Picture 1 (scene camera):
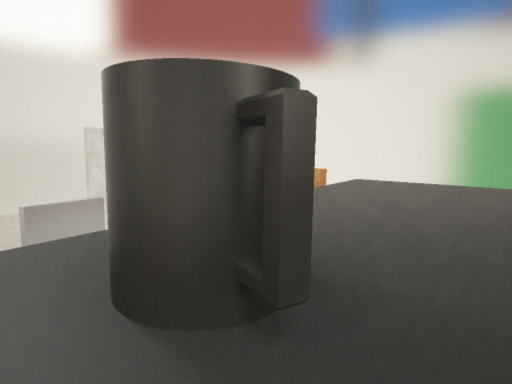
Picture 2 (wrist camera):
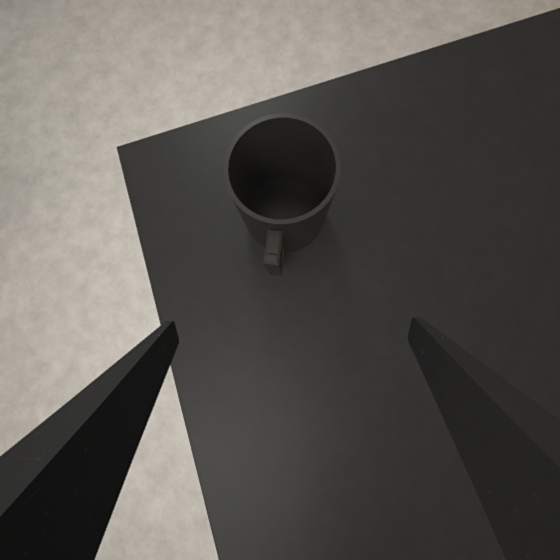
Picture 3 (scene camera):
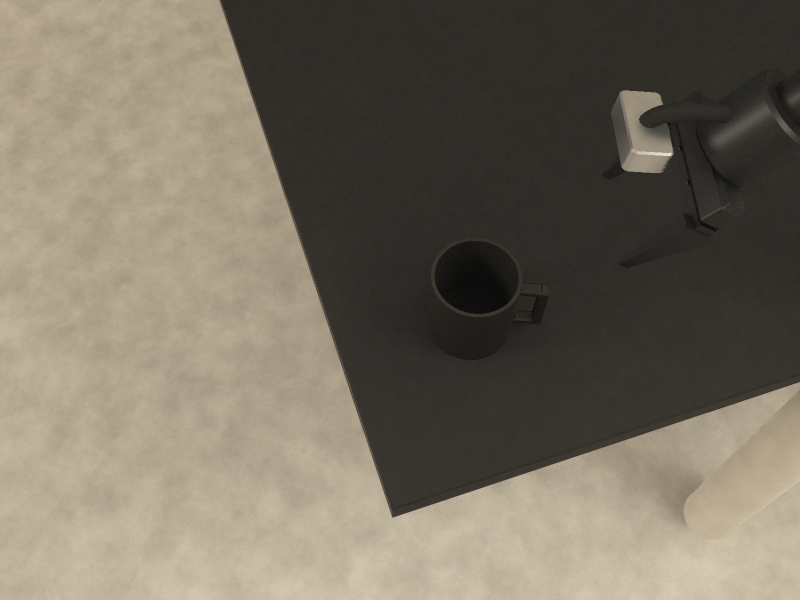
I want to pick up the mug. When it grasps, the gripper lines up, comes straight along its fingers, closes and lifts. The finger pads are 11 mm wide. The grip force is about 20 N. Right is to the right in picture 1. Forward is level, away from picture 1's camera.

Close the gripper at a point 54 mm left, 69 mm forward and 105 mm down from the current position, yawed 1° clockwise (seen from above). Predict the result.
It's held firmly, and lifts cleanly.
